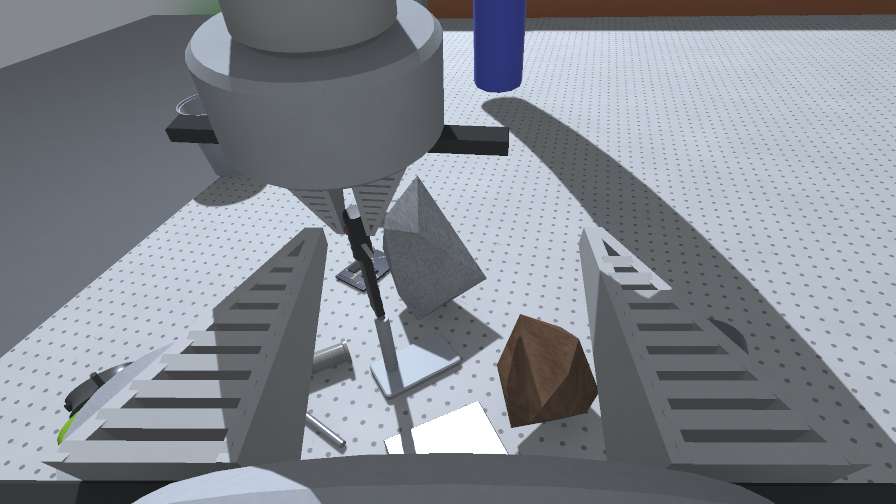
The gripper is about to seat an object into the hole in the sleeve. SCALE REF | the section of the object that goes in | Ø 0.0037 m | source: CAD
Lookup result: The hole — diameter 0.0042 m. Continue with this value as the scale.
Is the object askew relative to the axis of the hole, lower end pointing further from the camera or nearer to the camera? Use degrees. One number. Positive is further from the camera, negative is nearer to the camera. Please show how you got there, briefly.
If it were straight, the object would be seen about 46° from end-on
It's seen about 41° from end-on
Its top leans 46 - 41 = 5° nearer to the camera, so its lower end points further from the camera
Answer: 5
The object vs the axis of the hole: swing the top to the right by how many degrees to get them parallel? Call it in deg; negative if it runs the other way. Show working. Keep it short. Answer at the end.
Lower end at [379, 315]
50 mm back along its center line: [361, 244]
If it were straight, that would be at [362, 239]
The difference has a component of 2.4 px to the left
At about 2.21 px/mm, that's 2.4 / 2.21 = 1.1 mm
Its top leans asin(1.1 / 50) = 1° that way, so its lower end points to the right
Answer: 1
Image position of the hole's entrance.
[381, 317]
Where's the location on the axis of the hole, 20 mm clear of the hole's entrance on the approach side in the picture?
[375, 289]
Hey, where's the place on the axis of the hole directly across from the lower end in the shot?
[380, 315]
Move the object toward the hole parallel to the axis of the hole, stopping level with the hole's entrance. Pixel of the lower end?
[379, 317]
